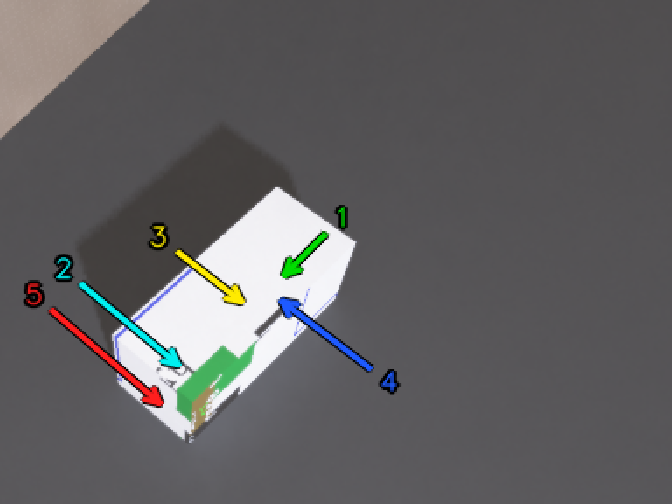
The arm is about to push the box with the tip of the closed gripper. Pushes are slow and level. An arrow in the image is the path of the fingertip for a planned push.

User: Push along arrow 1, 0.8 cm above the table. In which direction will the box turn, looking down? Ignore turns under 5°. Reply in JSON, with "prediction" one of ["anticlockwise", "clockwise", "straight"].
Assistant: {"prediction": "straight"}
